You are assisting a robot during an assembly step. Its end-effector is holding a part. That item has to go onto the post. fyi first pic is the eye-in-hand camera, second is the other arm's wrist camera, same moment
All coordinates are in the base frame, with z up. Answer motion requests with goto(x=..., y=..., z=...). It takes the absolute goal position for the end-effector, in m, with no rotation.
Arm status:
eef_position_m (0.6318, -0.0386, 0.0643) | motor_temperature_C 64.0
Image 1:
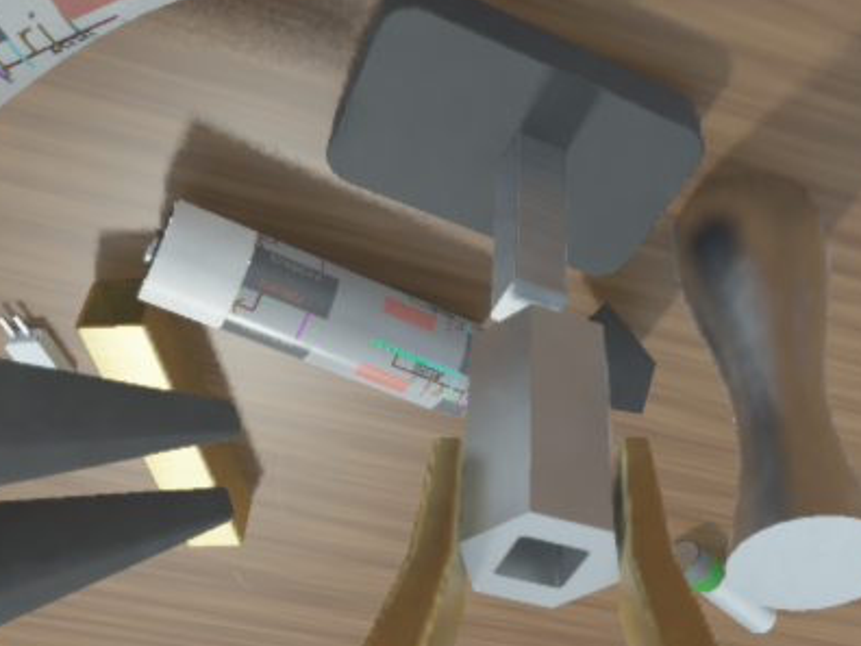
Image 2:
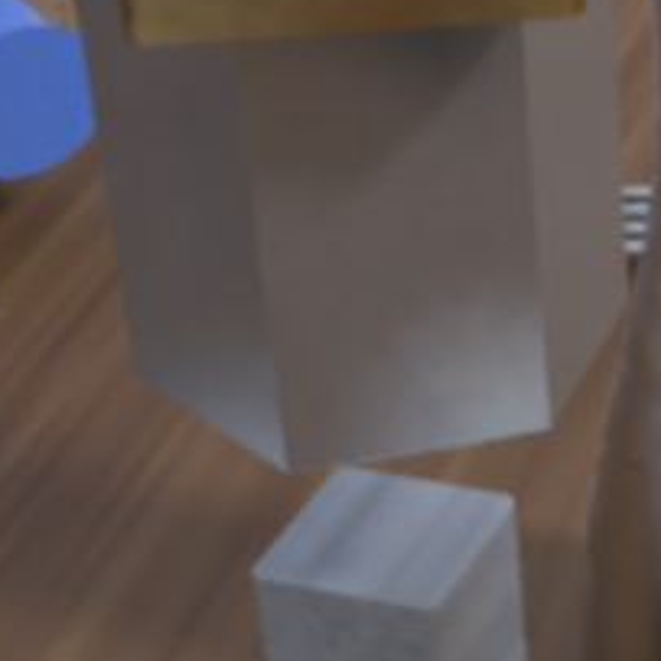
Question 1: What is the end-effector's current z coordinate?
0.0643 m

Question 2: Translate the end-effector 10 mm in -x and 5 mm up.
goto(x=0.6218, y=-0.0386, z=0.0693)
